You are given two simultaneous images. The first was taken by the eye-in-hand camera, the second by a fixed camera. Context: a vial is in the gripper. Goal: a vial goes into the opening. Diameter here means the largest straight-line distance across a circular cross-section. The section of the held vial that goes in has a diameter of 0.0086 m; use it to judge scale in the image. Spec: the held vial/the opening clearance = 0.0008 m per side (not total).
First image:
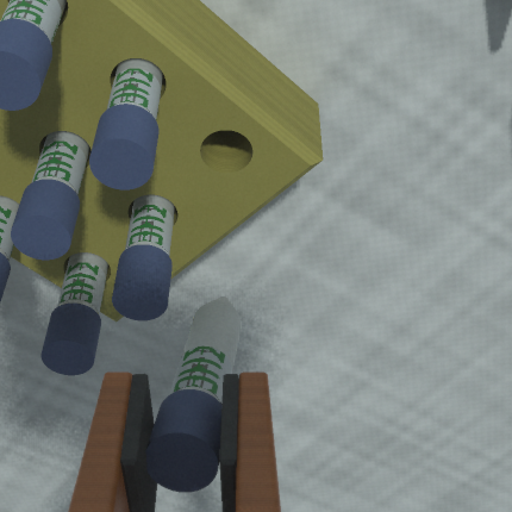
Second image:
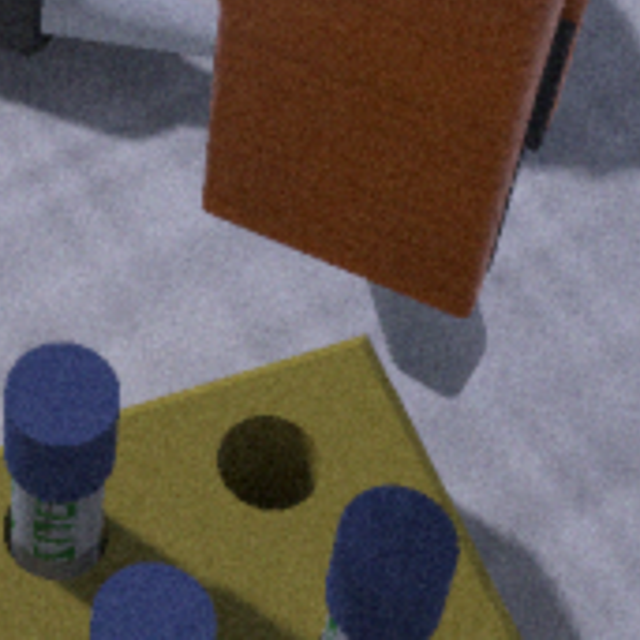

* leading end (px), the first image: (223, 301)
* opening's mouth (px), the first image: (226, 151)
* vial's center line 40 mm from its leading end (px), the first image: (187, 440)
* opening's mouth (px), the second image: (269, 462)
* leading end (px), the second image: (450, 387)
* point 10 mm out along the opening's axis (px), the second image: (277, 409)
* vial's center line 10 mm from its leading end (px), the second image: (432, 325)
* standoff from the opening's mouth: 26.0 mm
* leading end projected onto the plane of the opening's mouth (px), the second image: (413, 528)
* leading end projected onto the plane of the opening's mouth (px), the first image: (227, 211)
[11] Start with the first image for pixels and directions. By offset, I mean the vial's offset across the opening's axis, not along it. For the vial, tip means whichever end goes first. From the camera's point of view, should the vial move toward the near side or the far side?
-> Toward the near side.
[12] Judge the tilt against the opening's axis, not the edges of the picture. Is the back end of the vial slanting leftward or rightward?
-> It slants leftward.
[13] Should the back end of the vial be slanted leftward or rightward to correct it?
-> It should be slanted rightward.
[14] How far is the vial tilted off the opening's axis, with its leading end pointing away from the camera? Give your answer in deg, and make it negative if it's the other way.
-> 15
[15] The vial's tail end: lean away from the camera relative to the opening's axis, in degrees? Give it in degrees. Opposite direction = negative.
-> -15
